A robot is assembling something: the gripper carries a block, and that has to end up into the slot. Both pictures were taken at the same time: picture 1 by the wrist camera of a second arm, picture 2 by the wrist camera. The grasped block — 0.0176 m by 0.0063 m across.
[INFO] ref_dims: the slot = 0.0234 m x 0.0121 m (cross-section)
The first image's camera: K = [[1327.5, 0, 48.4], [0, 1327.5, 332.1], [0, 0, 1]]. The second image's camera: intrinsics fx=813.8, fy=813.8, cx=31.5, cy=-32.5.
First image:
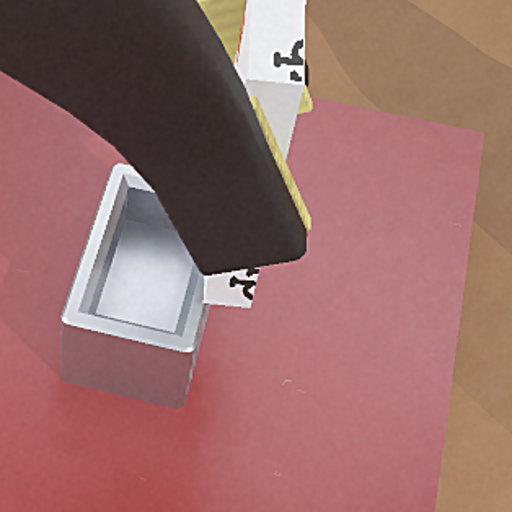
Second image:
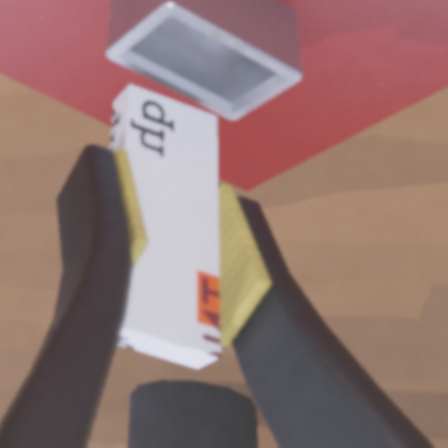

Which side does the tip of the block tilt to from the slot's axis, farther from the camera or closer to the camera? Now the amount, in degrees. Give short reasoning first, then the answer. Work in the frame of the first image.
If it were straight, the block would be seen about 38° from end-on
It's seen about 38° from end-on
Its rear end leans 38 - 38 = 0°
Answer: 0°
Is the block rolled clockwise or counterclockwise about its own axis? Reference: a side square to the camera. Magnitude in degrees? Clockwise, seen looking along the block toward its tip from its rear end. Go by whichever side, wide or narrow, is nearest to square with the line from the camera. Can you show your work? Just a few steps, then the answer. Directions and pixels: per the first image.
Across its tip, its midline runs from (206,252) to (252,256)
Square to the camera, that would run from (206,250) to (251,259)
So it's rolled about 7° counterclockwise
Answer: Counterclockwise, 7°
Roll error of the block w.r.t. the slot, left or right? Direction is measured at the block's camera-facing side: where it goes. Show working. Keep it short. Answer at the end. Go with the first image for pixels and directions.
Across its tip, its midline runs from (206,252) to (252,256)
Matched to the slot, that would run from (206,249) to (251,259)
So it's rolled about 9° right
Answer: Right
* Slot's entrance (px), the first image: (151,251)
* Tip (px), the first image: (229,254)
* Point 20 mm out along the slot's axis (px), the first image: (163,156)
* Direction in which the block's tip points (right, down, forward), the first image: [-0.01, 0.56, 0.83]
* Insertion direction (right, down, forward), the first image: [-0.01, 0.56, 0.83]
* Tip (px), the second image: (165,108)
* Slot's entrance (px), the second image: (203,67)
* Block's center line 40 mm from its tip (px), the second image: (156,332)
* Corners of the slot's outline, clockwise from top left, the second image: (128,55), (171,21), (278,78), (231,108)
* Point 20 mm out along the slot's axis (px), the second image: (203,167)
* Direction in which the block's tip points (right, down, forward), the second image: [0.14, -0.71, 0.69]
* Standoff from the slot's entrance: 3.1 mm
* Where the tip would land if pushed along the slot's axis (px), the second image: (165,94)
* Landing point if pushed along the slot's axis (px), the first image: (226,267)
